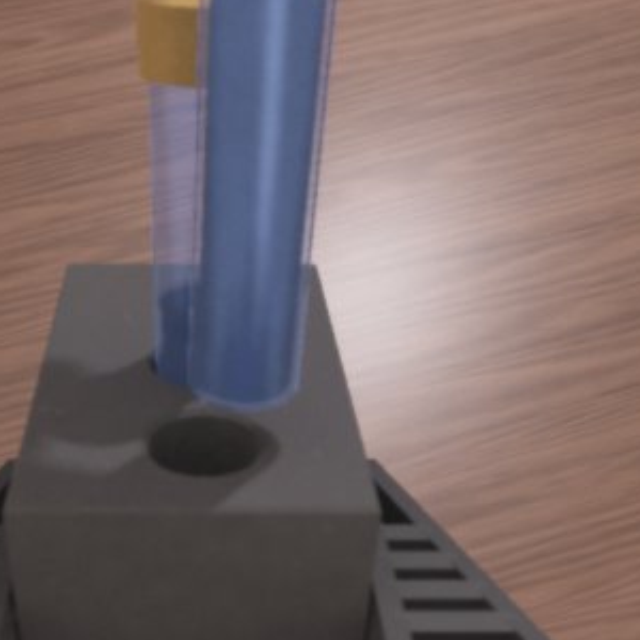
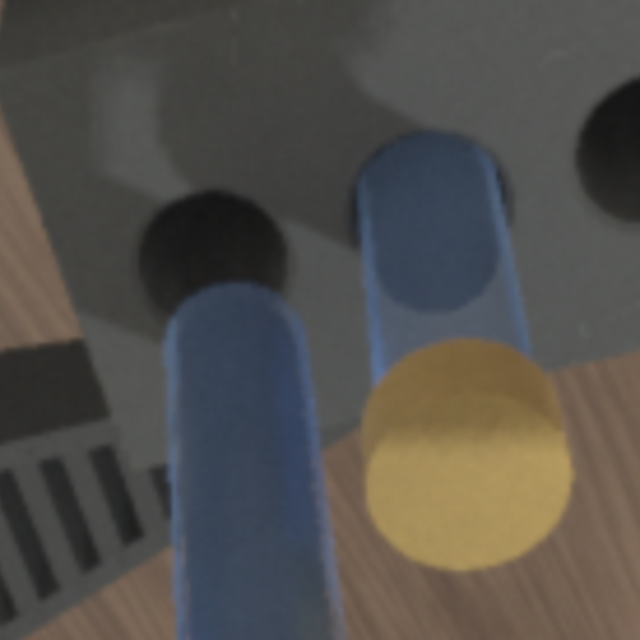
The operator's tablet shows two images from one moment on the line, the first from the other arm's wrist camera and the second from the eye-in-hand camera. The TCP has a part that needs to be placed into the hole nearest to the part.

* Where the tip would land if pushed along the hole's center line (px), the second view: x=235, y=306
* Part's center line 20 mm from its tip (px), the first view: x=252, y=238
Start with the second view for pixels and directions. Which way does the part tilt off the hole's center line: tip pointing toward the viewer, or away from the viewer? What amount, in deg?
1 degree toward
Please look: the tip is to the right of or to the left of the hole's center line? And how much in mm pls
2.4 mm right
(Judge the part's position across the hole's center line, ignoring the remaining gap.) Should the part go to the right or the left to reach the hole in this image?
The left
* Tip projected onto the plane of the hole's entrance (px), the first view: x=241, y=436
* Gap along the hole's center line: 7.4 mm
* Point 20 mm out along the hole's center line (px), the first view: x=205, y=302
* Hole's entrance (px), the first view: x=204, y=440
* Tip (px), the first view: x=242, y=388
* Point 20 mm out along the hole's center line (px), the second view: x=211, y=365
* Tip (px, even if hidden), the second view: x=235, y=342
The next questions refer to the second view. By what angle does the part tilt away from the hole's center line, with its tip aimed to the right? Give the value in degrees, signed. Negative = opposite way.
-3
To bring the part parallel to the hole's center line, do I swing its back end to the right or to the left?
Left
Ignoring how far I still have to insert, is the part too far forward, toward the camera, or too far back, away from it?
It's too far back.
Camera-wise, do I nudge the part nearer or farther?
nearer
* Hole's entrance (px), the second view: x=213, y=266
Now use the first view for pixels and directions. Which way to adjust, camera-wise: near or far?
Near.
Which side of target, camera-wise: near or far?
Far.
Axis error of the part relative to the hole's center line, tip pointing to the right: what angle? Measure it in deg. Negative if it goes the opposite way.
-2
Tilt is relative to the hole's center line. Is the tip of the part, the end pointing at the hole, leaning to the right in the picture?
No
